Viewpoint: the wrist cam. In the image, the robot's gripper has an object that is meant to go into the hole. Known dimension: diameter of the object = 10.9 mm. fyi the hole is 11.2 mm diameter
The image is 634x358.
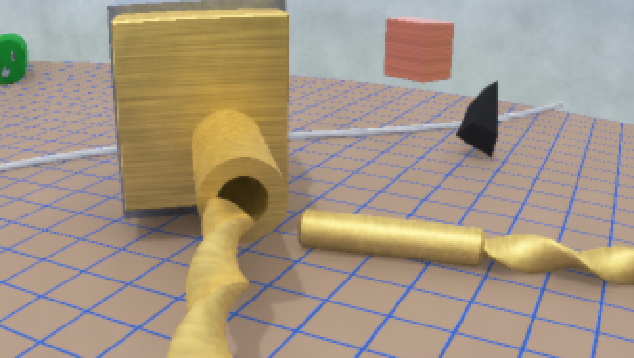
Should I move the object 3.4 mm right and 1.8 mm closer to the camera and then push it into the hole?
Not yet. Tilt the object's tail end 8° right, pivoting on its leading end. Then make that move, and slide it straight in.
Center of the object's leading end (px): (229, 213)
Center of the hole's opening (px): (243, 200)
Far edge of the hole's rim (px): (248, 224)
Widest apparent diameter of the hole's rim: 52 px
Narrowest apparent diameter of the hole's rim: 48 px
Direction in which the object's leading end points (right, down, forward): [0.00, -0.47, 0.88]
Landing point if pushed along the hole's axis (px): (229, 212)
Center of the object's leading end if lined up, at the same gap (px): (243, 202)
